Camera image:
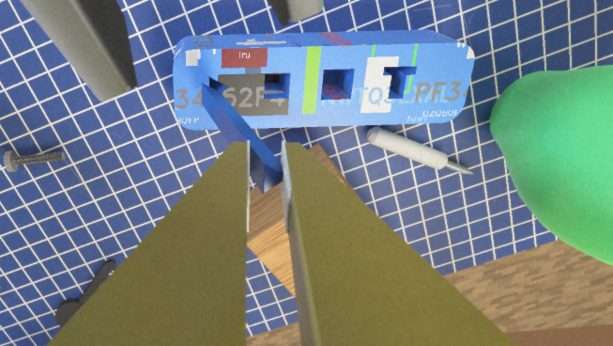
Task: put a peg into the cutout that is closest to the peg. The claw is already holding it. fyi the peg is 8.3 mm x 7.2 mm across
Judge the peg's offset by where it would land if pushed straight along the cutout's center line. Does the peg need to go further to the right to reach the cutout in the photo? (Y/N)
Y
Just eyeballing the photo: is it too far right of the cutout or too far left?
It's too far left.
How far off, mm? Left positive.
3 mm
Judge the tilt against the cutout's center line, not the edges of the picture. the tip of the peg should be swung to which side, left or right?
right
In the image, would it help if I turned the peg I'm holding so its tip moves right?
Yes
